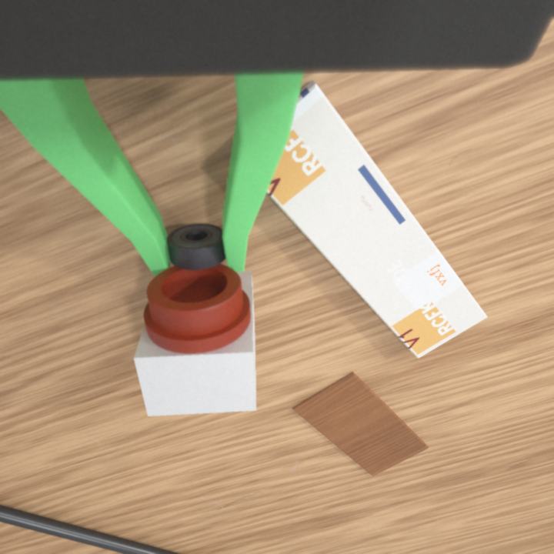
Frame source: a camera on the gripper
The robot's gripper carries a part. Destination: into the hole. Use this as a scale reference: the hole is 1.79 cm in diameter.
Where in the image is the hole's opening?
(194, 283)

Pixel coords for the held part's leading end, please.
(198, 255)

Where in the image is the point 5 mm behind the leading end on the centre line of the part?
(197, 240)

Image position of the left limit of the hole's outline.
(160, 288)

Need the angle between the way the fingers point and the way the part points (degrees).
28°

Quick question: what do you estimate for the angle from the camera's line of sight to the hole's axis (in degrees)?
58°

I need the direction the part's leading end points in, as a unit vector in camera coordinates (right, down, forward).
[0.02, 0.85, 0.53]

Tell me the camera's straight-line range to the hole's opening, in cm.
12.4 cm

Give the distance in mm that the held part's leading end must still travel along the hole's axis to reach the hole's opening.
0.2 mm

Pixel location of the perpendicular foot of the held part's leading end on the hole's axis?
(194, 283)

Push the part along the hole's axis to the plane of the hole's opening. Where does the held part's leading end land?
(198, 255)

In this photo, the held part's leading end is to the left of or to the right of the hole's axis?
Right

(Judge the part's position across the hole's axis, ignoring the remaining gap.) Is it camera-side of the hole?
No.

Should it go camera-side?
Yes.

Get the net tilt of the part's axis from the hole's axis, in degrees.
0°
